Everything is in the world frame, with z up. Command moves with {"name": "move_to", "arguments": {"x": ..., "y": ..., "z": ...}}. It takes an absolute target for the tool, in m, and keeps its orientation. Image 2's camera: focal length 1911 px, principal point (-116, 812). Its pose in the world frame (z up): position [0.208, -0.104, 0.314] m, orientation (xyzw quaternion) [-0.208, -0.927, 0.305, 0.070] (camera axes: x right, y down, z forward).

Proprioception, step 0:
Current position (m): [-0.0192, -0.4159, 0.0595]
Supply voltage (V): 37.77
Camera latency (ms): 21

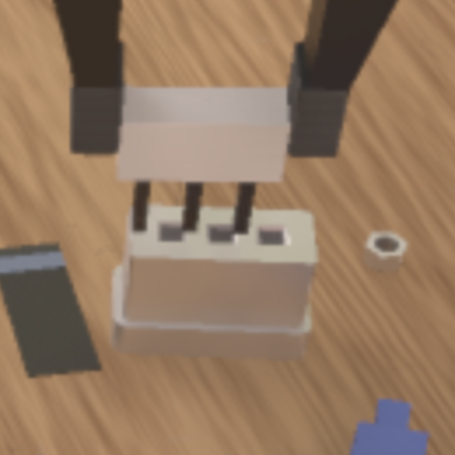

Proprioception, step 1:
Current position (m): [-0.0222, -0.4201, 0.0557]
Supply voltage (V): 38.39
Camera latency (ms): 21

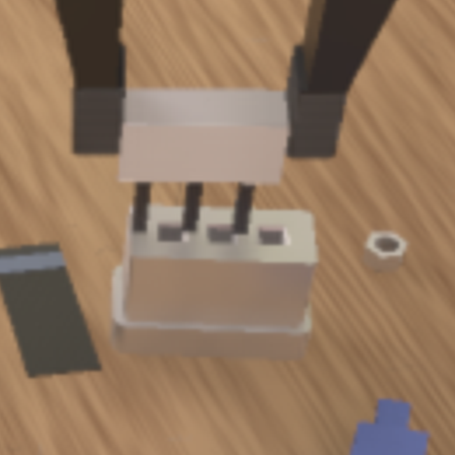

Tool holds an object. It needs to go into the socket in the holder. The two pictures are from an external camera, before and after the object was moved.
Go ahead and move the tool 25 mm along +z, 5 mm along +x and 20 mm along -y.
{"name": "move_to", "arguments": {"x": -0.0172, "y": -0.4401, "z": 0.0807}}
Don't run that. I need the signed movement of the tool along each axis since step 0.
[-0.0030, -0.0042, -0.0038]
